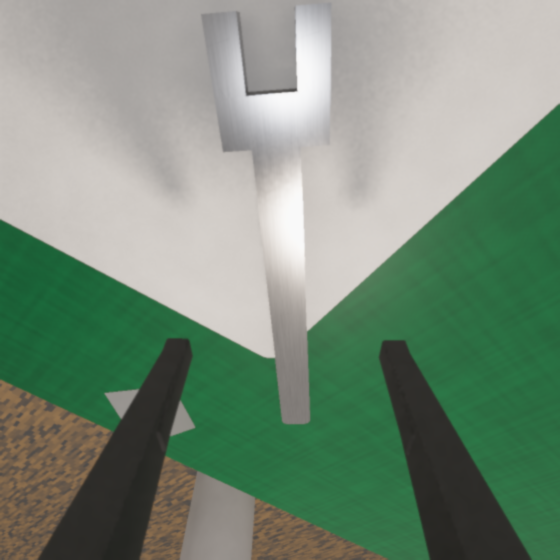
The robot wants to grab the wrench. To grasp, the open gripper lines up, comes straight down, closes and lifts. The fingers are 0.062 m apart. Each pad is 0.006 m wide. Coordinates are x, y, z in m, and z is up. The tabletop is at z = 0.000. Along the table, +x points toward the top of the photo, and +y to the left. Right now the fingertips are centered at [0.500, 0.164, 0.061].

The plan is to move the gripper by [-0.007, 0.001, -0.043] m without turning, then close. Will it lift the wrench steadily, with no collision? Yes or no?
No

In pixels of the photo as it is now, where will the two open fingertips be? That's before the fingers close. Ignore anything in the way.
[212, 287] and [354, 287]

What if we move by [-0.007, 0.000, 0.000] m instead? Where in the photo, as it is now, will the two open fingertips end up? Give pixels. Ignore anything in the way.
[193, 361] and [375, 363]

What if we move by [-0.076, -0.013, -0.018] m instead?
[246, 430] and [372, 431]

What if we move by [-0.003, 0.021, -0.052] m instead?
[171, 266] and [307, 267]

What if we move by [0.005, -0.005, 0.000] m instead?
[204, 337] and [397, 338]
